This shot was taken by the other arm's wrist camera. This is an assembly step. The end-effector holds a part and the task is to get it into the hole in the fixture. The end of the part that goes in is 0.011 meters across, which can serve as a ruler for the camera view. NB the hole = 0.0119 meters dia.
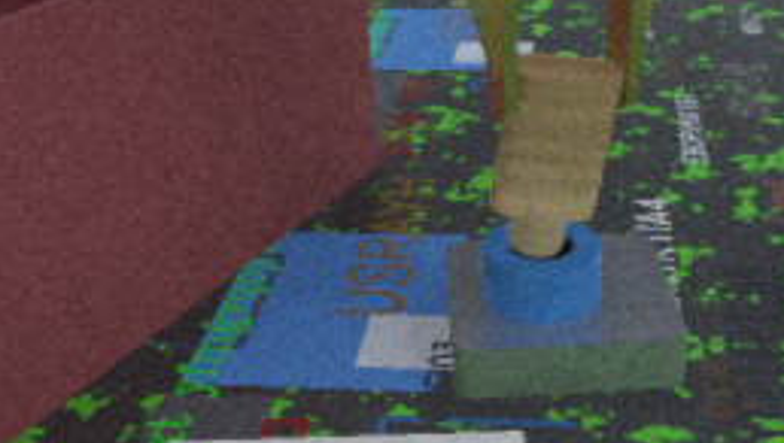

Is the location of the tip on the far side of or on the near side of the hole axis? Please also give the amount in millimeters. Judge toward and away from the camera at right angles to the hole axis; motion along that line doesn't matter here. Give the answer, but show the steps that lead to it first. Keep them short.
Tip at [534, 240], hole at [541, 244]
Gap along the axis ≈ 1.3 mm
Pushed straight in, it lands at [534, 246]
Its miss has a component of 2.1 px to the near side
Scale that way ≈ 2.37 px/mm
Offset = 2.1 / 2.37 = 0.9 mm
Final answer: 0.9 mm to the near side
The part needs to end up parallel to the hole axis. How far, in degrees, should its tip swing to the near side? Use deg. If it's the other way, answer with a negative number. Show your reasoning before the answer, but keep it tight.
If it were straight, the part would be seen about 62° from end-on
It's seen about 54° from end-on
Its top leans 62 - 54 = 8° to the near side, so its tip points to the far side
Final answer: 8
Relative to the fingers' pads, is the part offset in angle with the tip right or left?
left
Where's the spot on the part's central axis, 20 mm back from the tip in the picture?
[551, 155]
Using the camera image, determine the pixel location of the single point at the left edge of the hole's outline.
[511, 244]
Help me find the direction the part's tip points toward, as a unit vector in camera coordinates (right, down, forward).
[-0.12, 0.75, 0.65]
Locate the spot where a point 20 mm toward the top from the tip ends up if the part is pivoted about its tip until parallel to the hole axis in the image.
[535, 146]
